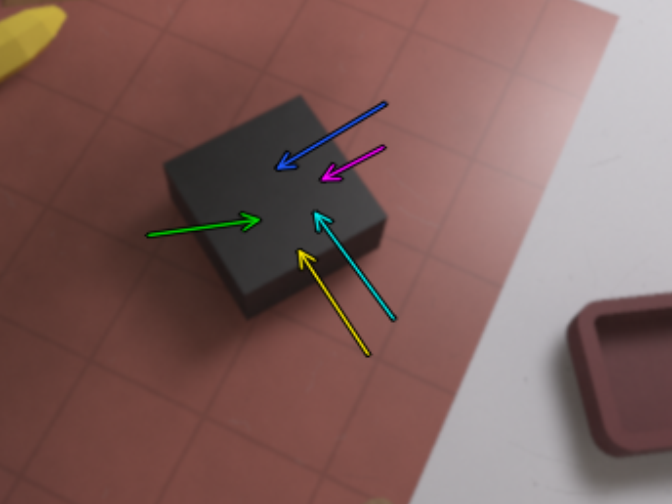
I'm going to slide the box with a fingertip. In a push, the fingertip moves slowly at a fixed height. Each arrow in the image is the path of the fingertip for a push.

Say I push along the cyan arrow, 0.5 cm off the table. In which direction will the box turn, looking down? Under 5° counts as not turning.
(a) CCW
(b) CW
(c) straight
a
